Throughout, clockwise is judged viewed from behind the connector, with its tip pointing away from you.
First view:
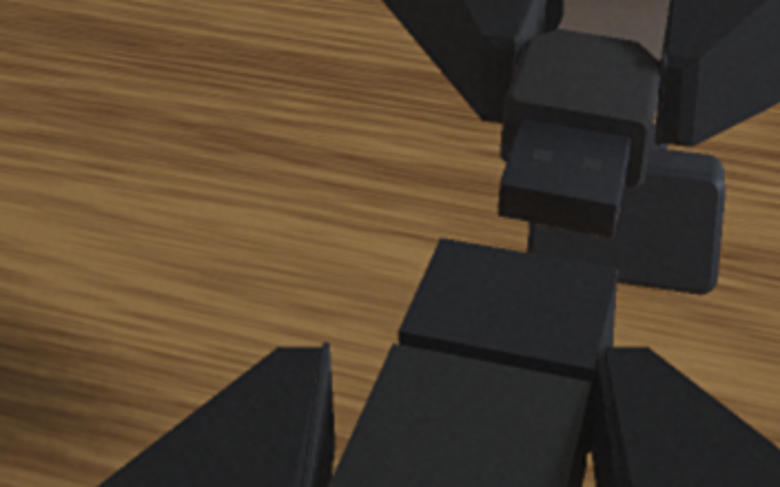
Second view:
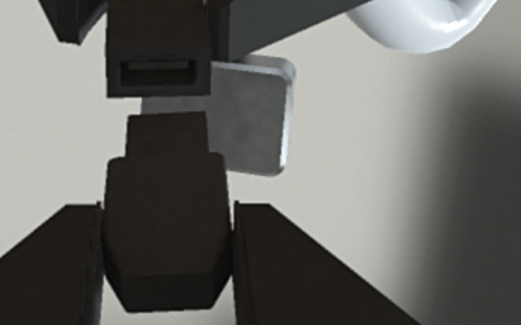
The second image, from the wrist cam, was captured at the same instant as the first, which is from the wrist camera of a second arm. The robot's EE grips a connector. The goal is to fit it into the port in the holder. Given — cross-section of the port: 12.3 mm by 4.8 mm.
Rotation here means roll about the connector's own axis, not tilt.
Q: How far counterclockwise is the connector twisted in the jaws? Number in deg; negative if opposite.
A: 3
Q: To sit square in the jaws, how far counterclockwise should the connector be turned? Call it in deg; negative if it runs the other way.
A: -3
